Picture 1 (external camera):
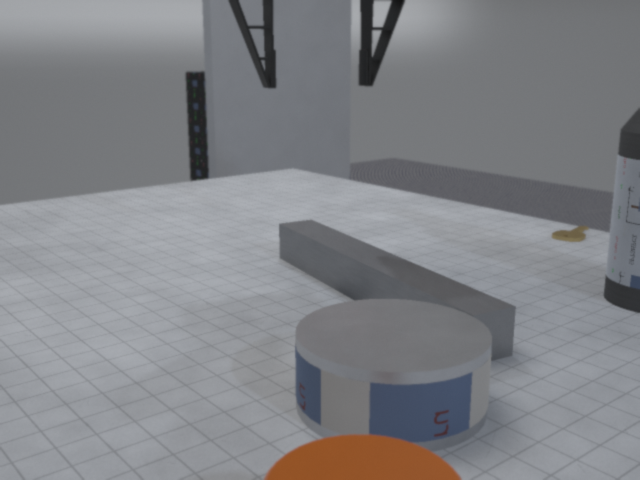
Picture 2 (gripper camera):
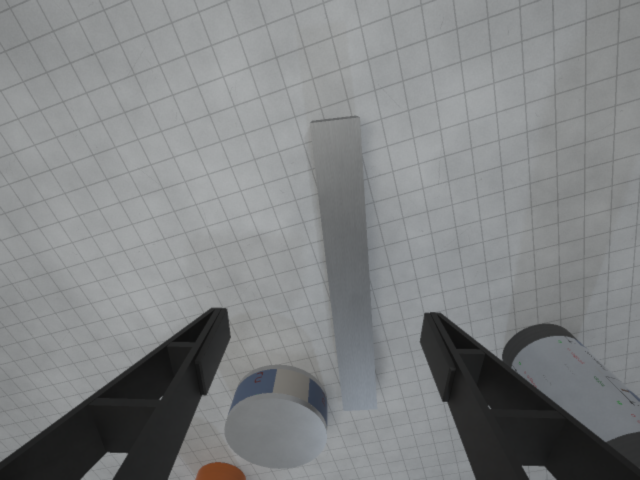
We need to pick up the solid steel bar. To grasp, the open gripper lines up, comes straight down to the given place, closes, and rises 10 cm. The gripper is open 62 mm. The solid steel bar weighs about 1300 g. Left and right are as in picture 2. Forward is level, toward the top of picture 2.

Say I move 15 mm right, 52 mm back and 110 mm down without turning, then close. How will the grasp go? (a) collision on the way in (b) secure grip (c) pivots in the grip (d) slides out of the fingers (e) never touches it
b

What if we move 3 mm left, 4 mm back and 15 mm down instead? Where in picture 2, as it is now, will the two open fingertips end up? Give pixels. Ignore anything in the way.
(234, 306) and (401, 309)

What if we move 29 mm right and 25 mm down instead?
(320, 283) and (479, 286)

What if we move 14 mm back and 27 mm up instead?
(206, 430) and (442, 437)
